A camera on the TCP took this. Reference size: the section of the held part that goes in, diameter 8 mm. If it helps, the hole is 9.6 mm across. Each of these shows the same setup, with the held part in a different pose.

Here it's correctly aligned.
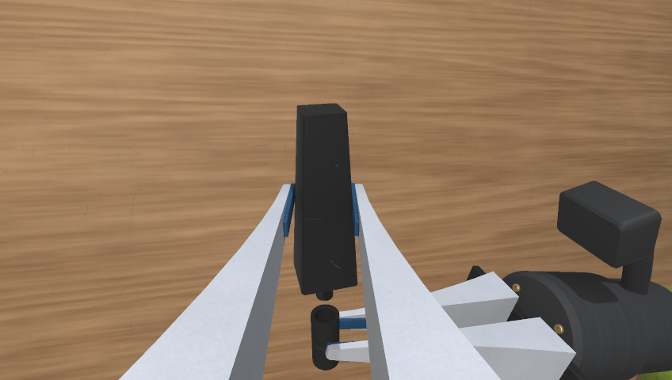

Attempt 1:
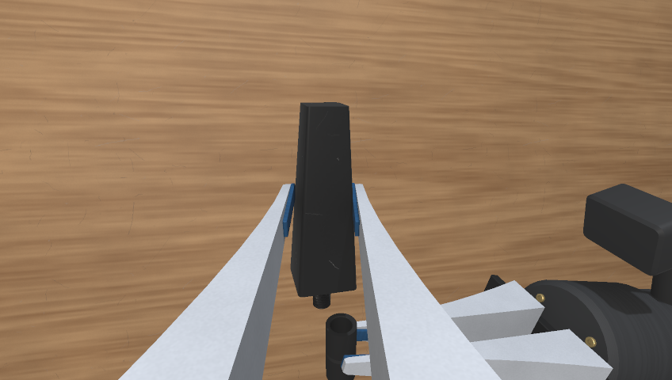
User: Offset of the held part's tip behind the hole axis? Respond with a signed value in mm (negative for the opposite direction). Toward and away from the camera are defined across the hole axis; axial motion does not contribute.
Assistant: 5.4
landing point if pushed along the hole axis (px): [321, 315]
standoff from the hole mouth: 6.6 mm

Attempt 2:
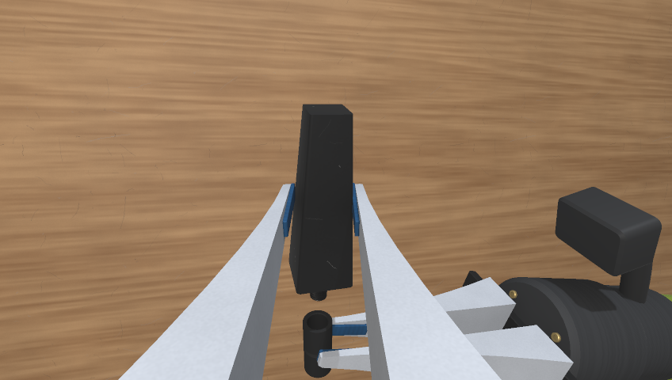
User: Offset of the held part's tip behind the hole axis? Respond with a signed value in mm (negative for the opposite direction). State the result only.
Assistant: 4.5
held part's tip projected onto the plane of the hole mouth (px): [318, 313]
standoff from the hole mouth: 11.4 mm

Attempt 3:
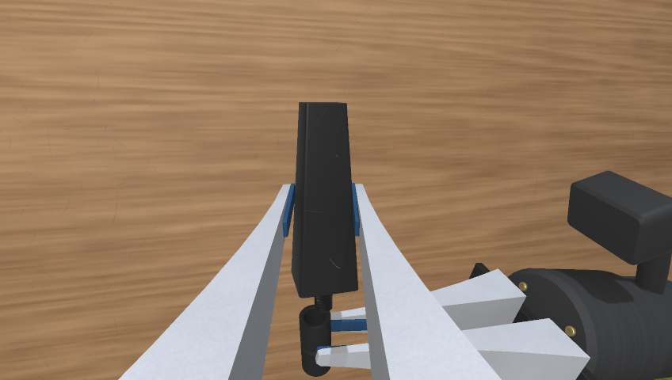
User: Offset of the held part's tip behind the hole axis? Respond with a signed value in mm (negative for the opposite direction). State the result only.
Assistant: 1.9
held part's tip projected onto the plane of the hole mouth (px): [323, 312]
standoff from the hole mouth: 2.8 mm

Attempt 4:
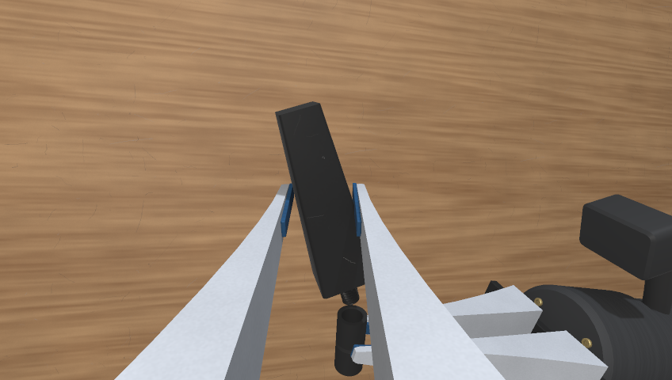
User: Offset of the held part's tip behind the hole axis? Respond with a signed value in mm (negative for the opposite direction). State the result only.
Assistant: -1.3
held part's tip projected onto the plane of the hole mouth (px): [349, 316]
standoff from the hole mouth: 9.3 mm

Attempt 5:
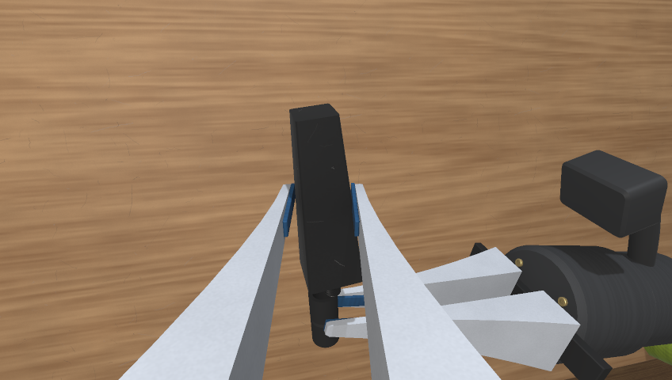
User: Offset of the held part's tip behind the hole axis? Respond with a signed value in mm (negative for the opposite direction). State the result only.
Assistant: -0.5
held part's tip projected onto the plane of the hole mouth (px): [332, 291]
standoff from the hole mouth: 0.3 mm

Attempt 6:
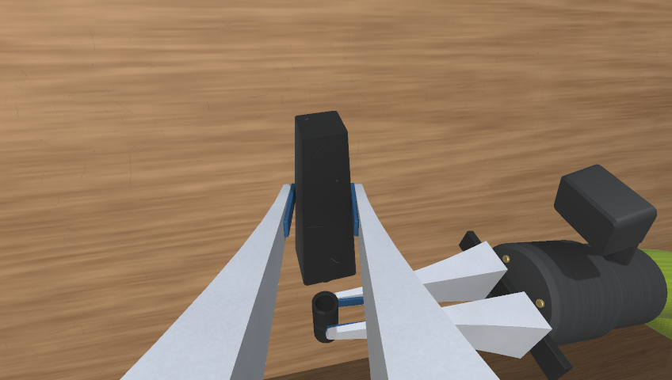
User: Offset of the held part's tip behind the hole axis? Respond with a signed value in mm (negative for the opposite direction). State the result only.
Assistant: 4.7
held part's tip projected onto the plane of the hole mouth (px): [325, 294]
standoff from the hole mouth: 16.1 mm
